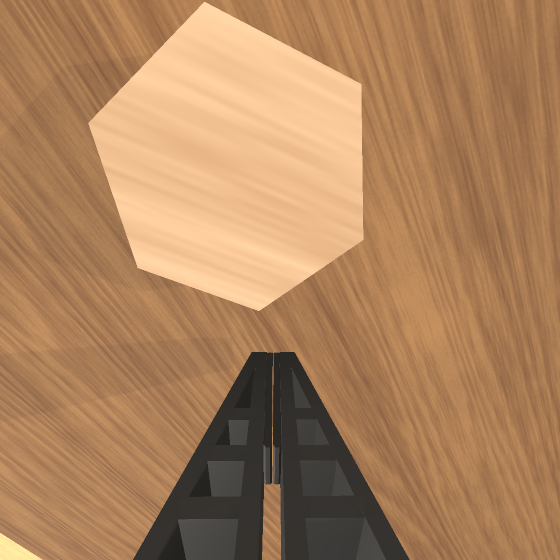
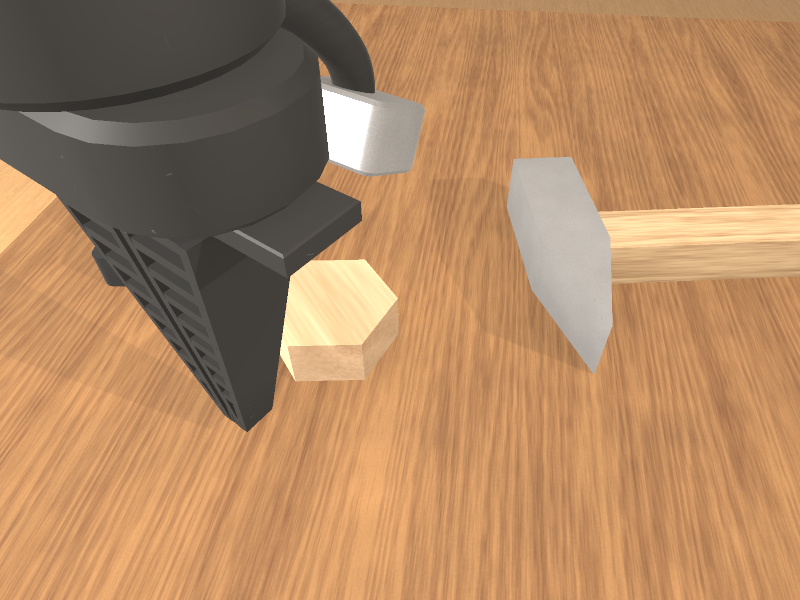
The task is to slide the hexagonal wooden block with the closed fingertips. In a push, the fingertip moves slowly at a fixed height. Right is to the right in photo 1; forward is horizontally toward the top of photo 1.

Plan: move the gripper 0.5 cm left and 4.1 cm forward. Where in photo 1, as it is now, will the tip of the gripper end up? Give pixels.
[250, 241]

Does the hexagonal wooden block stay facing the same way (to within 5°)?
Yes.

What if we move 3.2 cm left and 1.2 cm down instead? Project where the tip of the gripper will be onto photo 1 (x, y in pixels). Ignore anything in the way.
[181, 345]

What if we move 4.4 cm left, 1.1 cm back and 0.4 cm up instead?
[131, 407]

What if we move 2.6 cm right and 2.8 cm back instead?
[347, 430]

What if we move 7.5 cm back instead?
[274, 513]
